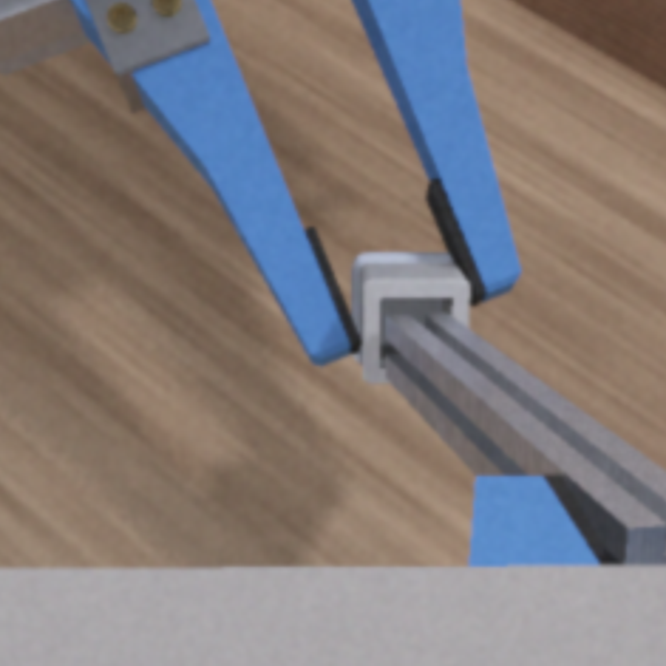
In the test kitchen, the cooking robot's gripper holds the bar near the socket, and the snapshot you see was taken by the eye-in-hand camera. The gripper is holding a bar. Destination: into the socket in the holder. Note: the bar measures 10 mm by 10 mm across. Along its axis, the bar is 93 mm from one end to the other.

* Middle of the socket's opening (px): [416, 333]
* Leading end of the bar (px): [416, 345]
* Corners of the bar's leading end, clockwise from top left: [386, 315], [447, 313], [445, 374], [385, 377]
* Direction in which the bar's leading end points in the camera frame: [-0.20, -0.34, 0.92]
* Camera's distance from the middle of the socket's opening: 19.6 cm
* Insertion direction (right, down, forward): [-0.01, -0.31, 0.95]
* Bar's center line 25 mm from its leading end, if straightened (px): [427, 380]
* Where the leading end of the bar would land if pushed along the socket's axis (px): [415, 344]
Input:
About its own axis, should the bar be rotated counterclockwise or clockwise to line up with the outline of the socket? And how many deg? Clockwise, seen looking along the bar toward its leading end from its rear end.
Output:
0 degrees
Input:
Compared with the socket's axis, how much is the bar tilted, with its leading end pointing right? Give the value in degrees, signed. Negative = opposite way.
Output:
-11
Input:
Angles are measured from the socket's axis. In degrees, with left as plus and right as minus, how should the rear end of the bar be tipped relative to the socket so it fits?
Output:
+11°
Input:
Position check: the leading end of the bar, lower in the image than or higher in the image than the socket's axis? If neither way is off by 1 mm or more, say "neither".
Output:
Lower
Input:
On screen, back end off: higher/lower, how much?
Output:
Lower, 2°
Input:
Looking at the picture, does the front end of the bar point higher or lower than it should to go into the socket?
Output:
higher
